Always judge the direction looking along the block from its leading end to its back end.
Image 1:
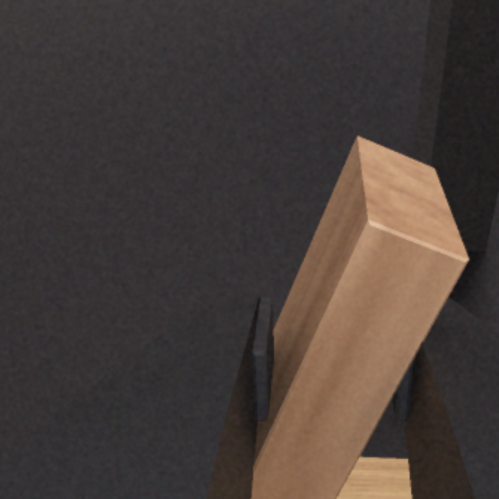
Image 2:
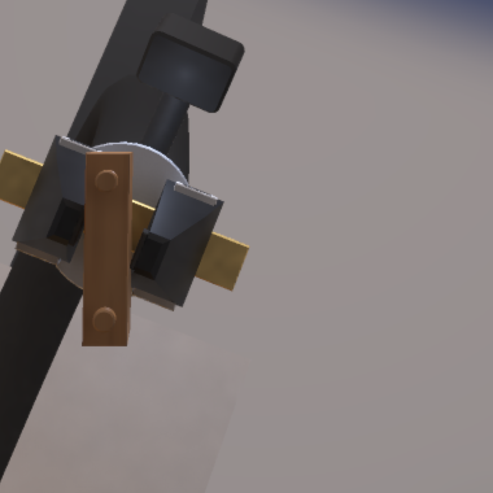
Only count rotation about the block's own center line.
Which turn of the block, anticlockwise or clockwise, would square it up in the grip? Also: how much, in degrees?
21.4° clockwise
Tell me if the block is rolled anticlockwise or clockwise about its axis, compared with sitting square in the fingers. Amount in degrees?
21.4° anticlockwise
